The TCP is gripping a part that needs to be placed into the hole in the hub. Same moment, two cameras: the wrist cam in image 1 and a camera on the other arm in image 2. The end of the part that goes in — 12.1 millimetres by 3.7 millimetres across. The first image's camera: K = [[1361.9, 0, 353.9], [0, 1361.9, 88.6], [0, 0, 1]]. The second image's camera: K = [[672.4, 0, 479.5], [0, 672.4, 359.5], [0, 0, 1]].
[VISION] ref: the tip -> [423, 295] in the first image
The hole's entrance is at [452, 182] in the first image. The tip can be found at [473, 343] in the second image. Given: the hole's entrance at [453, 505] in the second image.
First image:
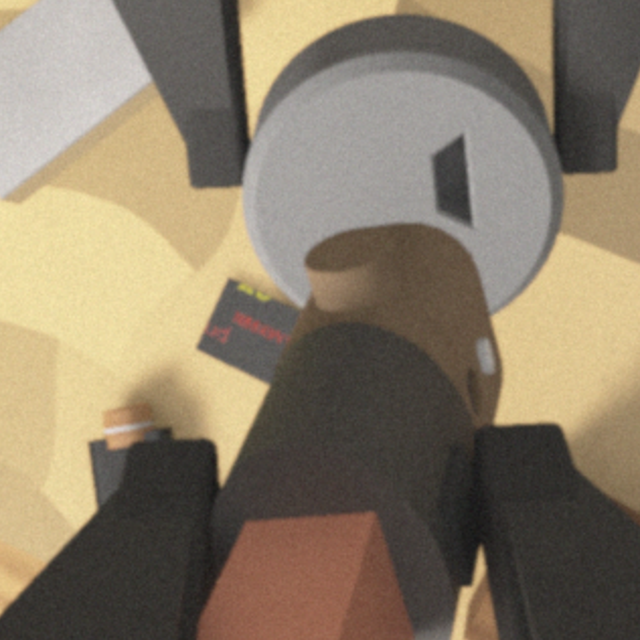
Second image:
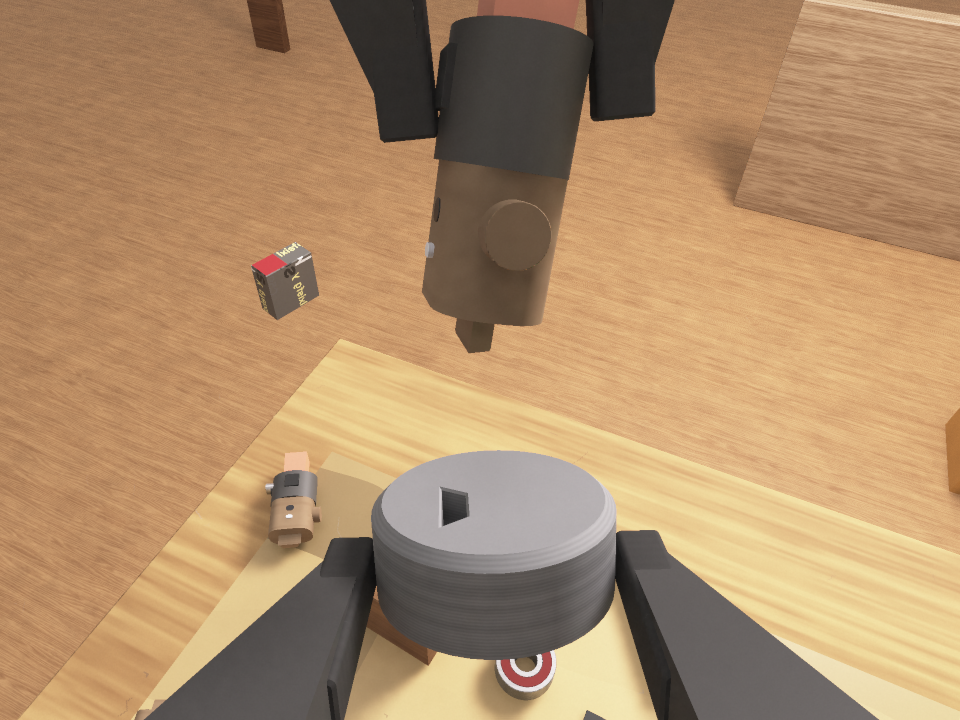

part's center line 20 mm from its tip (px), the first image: [387, 406]

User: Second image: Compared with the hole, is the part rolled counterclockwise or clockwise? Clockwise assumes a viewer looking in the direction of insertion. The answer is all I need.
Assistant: counterclockwise

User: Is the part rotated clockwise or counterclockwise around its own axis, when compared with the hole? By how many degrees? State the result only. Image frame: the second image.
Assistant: 9 degrees counterclockwise
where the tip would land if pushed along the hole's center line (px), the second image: [479, 504]
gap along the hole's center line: 0.0268 m
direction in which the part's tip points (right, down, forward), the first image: [0.21, -0.37, 0.90]
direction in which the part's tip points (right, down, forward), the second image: [-0.15, 0.95, 0.27]

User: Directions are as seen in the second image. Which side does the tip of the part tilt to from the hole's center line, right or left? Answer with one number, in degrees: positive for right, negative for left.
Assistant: -11

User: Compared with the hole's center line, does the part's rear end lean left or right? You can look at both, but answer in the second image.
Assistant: right
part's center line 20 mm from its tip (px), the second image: [493, 210]
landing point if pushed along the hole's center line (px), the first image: [419, 184]
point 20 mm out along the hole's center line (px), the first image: [459, 262]
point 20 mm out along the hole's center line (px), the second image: [448, 387]

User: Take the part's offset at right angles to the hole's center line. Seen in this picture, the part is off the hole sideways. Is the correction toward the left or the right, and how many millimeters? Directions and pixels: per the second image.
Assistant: Toward the left, 4.1 mm
